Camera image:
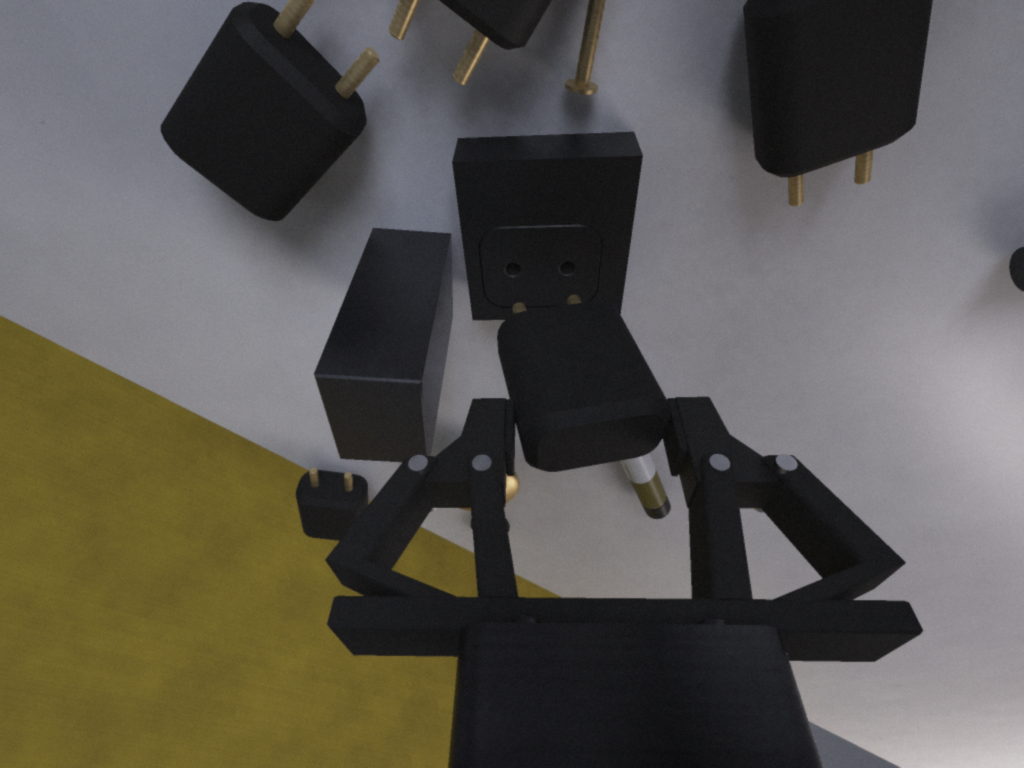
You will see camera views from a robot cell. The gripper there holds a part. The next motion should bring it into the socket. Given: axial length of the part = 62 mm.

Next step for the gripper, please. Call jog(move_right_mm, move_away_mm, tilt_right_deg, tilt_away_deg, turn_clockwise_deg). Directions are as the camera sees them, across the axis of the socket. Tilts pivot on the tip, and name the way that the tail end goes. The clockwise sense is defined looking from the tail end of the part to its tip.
jog(-1.5, -5.7, -12, 1, -1)

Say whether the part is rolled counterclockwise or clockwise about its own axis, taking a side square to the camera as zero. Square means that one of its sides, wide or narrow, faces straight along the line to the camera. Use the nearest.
Clockwise
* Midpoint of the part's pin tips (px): (545, 303)
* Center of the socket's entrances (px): (540, 269)
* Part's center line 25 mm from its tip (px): (564, 350)
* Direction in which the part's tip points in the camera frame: [-0.18, -0.70, 0.69]
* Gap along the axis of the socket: 11.8 mm
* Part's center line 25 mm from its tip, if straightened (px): (547, 353)
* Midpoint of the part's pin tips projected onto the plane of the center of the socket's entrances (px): (544, 282)
